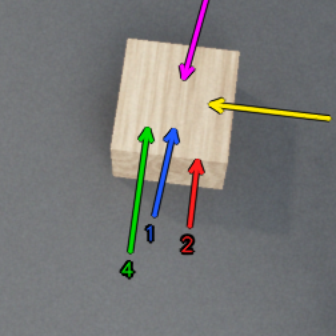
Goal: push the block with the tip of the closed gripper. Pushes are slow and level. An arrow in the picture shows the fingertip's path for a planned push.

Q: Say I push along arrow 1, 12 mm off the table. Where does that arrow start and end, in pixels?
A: From (154, 215) to (173, 130)

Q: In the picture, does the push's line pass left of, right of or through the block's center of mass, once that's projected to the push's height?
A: Through it

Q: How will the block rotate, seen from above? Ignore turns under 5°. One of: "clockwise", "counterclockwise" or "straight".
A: straight
